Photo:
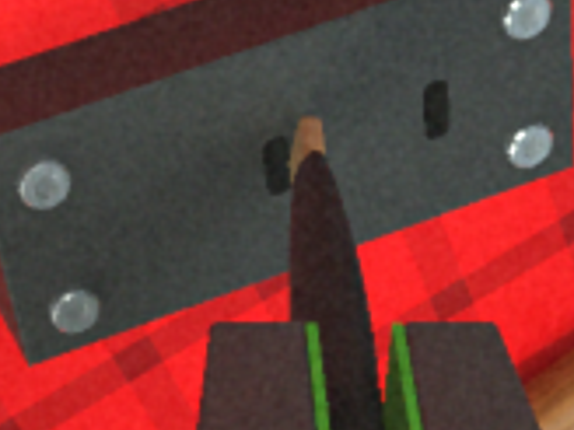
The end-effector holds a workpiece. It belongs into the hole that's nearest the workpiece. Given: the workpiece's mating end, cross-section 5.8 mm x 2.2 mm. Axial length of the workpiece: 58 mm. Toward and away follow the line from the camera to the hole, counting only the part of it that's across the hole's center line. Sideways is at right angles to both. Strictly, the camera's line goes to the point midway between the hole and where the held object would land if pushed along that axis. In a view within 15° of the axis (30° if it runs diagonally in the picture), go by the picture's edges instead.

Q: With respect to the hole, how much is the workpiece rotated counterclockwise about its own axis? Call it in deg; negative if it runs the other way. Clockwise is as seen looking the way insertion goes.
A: -17
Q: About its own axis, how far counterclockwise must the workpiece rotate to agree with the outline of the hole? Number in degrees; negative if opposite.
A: 17
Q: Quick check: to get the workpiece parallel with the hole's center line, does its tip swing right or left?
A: Left
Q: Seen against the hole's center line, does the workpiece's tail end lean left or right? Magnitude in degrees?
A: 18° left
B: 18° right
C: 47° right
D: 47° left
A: A
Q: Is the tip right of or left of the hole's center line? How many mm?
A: 3.4 mm right
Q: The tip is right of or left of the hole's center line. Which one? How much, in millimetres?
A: 3.4 mm right
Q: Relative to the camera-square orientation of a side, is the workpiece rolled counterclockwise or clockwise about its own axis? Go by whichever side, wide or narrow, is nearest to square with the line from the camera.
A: Clockwise
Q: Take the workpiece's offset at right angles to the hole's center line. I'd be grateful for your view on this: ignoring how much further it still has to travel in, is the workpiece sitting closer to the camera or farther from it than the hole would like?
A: closer
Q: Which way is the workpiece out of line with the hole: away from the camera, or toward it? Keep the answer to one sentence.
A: It is out of line toward the camera.
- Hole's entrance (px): (277, 166)
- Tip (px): (304, 142)
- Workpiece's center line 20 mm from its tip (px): (321, 271)
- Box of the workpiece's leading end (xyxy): [287, 114, 322, 169]
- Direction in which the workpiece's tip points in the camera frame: [0.00, -0.66, 0.75]
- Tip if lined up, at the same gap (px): (282, 173)
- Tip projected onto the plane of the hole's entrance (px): (299, 136)
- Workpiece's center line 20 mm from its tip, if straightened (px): (403, 254)
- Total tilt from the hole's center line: 20°
